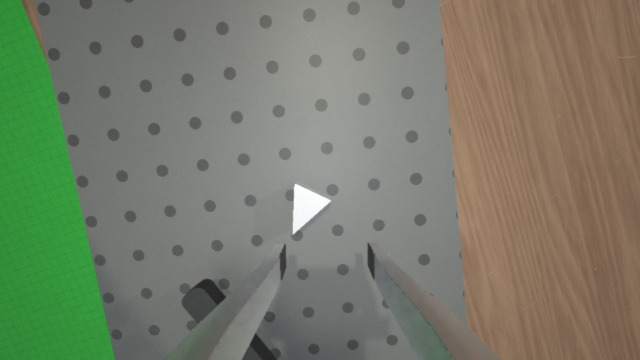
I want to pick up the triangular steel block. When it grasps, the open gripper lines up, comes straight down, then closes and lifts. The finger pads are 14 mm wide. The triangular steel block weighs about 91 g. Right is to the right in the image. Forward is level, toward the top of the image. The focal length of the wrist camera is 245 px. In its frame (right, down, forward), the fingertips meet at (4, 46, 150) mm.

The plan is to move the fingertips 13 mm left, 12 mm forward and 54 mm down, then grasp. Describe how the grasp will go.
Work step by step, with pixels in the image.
Open fingertips: (280, 215) and (340, 213)
Their height above the table: 10 mm
Way in: clear.
The fingers overlap it by 9 mm from their tips.
Width at the pads: 22 mm
Once gripped, the pads press on it about 20° from head-on.
Weight: about 91 g
Center of mass: (306, 204), 8 mm horizontally from the middle of where it's gripped
The pads can hold that.
Answer: It's held firmly, and lifts cleanly.

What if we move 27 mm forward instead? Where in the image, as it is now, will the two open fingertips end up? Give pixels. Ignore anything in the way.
(285, 212) and (368, 210)

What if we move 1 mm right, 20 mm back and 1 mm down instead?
(288, 285) and (368, 284)
